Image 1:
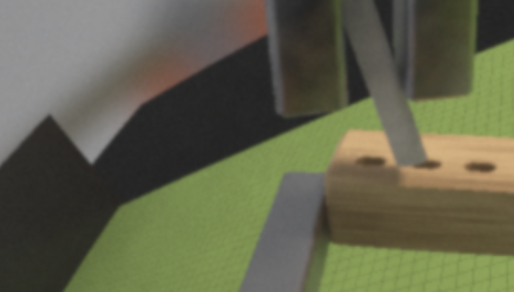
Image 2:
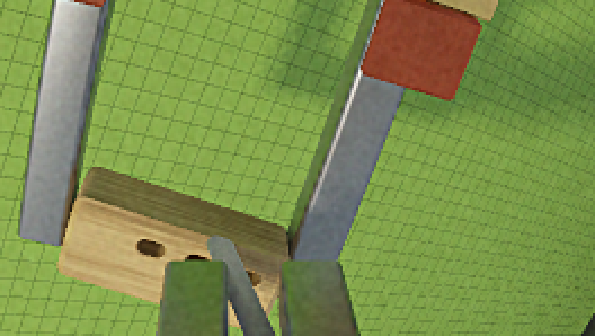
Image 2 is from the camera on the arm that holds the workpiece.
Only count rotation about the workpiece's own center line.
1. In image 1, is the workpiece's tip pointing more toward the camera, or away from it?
Away
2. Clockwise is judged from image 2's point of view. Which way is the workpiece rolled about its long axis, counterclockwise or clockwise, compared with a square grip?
Clockwise
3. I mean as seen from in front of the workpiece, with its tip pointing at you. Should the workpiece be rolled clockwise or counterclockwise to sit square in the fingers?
Clockwise
